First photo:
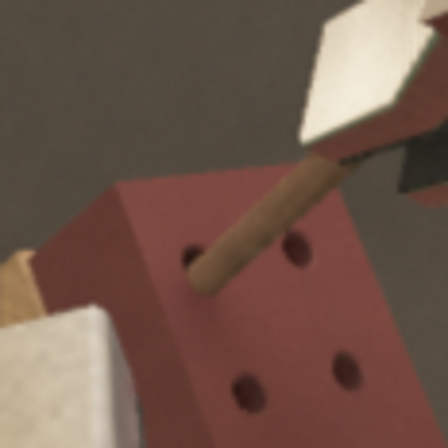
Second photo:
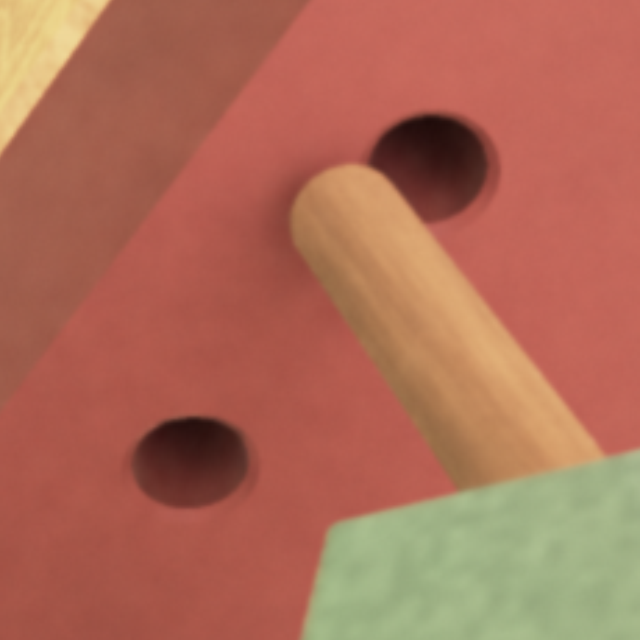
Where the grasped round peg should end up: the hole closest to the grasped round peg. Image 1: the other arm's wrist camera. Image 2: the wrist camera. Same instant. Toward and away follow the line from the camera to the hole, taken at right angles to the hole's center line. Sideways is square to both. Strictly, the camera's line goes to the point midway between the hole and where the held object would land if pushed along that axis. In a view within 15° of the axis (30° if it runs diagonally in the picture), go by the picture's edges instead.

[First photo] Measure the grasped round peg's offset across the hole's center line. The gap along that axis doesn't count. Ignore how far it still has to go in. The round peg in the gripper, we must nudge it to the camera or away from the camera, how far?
Away from the camera, 4.9 mm.
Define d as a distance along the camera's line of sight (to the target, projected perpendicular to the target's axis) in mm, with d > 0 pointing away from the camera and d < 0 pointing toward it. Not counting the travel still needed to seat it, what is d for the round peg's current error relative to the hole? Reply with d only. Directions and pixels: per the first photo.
-4.9
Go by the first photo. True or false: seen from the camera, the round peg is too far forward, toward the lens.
True
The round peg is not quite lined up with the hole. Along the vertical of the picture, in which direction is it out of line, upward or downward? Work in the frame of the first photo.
Downward
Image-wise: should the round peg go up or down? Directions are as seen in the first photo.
Up
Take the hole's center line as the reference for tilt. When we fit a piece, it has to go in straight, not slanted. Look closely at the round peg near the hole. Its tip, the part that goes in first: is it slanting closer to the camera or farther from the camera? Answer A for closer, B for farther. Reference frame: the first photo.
A
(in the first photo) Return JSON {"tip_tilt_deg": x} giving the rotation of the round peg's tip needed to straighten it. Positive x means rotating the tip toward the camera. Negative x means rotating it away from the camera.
{"tip_tilt_deg": -8}
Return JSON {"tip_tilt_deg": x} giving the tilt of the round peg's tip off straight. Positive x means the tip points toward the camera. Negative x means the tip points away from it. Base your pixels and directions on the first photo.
{"tip_tilt_deg": 8}
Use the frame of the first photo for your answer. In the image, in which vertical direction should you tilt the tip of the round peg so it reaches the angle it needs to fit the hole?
Up
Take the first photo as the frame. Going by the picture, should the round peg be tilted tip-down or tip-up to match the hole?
tip-up
